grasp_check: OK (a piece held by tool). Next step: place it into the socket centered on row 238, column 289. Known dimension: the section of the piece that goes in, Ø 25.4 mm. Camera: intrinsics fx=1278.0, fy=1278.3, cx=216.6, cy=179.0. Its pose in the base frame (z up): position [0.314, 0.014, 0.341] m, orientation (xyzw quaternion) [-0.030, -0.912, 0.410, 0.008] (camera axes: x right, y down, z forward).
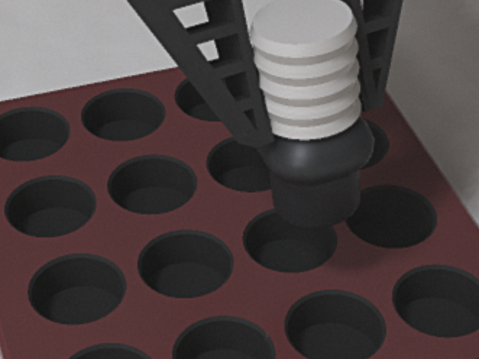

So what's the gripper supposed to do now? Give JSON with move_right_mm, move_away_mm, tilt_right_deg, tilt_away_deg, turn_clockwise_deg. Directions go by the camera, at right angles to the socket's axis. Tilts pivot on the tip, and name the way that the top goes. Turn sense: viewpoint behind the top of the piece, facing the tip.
{"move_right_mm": -7.5, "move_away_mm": 12.4, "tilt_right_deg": 6, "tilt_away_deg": -4, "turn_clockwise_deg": 0}
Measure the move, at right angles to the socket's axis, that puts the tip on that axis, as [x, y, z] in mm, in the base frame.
[5.6, -13.3, 0.0]
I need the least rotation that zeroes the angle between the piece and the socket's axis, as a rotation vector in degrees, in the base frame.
[-5, -5, 0]
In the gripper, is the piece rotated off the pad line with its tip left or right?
Right
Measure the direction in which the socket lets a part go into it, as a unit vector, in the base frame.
[0.00, 0.00, -1.00]
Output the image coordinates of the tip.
(316, 201)
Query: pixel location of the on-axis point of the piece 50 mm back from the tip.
(304, 53)
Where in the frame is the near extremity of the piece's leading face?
(315, 228)
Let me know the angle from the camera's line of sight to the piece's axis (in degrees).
52 degrees
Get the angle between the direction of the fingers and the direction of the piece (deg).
24 degrees
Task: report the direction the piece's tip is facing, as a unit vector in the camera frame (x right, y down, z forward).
[0.11, 0.80, 0.59]
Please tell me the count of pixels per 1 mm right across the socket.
3.2
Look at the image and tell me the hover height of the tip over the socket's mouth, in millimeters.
27.5 mm
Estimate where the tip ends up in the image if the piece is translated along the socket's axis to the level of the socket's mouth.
(313, 268)
